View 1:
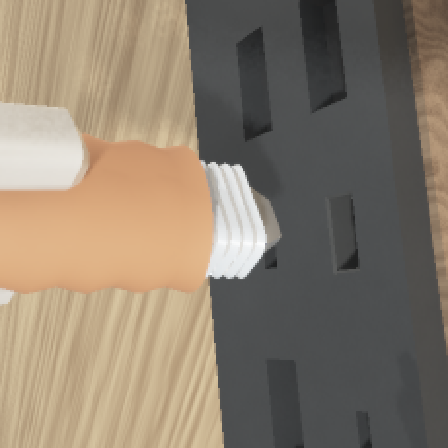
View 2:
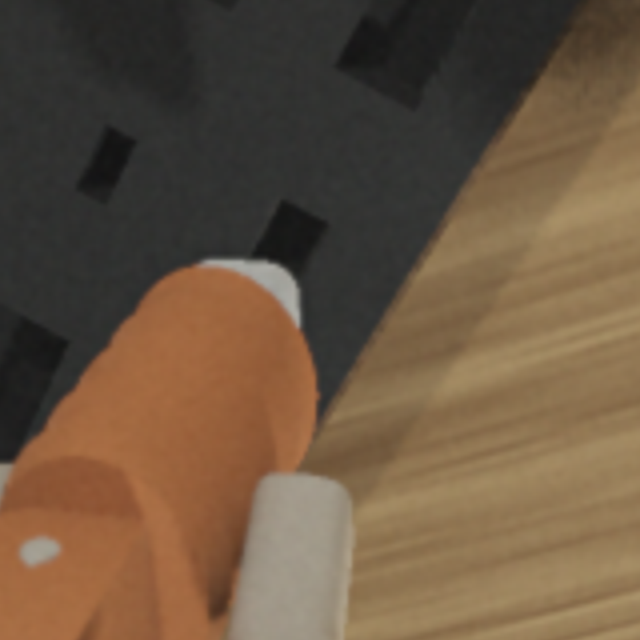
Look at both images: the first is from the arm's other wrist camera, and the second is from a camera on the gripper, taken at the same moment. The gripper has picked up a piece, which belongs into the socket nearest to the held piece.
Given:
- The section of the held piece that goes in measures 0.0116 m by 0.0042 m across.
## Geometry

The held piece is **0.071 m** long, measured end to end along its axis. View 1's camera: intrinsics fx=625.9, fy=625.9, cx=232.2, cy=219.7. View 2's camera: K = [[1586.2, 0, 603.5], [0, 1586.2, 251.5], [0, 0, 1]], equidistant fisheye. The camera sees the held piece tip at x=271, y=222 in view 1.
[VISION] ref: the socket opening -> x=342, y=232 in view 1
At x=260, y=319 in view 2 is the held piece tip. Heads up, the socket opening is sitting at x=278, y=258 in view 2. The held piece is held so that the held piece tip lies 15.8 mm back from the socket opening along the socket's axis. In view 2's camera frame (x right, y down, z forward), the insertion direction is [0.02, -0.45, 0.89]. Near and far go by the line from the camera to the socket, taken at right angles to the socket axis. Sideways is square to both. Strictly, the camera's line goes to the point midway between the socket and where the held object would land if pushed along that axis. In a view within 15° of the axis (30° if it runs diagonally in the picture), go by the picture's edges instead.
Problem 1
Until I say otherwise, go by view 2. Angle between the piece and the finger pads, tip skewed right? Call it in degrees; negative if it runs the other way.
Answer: 6
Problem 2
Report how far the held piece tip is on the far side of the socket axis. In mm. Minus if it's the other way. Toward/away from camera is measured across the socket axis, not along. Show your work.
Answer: View 2: tip at x=260, y=319, socket at x=278, y=258
View 1: tip at x=271, y=222, socket at x=342, y=232
Let g be the gap along the axis, d the offset away from view 2's camera, and s the offset to the right in view 2
s ≈ 0.8 mm
In view 2 it looks 6.3 mm out along the axis: 0.5 g + 0.87 d = 6.3
In view 1 it looks 11.2 mm out along the axis: 0.72 g - 0.13 d - 0.68 s = 11.2
Solving: g = 16.0 mm, d = -1.9 mm
Answer: -1.9
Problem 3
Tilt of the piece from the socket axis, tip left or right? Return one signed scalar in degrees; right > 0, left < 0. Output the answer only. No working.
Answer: 4
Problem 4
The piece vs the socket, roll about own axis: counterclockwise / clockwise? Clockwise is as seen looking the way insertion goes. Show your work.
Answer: Across its tip, its midline runs from x=248, y=318 to x=273, y=319
Matched to the socket, that would run from x=249, y=312 to x=271, y=325
So it's rolled about 29° counterclockwise
Answer: Counterclockwise
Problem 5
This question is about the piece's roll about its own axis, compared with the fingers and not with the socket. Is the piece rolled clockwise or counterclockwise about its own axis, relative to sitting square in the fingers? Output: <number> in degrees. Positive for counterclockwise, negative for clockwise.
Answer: 0
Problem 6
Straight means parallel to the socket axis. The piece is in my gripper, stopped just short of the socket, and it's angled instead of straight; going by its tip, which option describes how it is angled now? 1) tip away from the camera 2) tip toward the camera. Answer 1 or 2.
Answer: 1
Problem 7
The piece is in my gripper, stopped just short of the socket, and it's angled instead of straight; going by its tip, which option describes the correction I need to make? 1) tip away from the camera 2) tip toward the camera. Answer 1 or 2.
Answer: 2
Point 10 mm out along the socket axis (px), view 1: x=298, y=233
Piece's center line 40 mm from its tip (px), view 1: x=13, y=207
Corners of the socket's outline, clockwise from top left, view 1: x=327, y=198, x=349, y=193, x=357, y=268, x=335, y=270
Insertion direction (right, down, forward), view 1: [0.83, -0.01, 0.56]
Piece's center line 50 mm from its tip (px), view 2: x=96, y=589
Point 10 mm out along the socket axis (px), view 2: x=259, y=302
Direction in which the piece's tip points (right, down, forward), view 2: [0.05, -0.36, 0.93]
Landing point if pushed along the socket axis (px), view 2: x=291, y=247
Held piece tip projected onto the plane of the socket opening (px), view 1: x=343, y=221
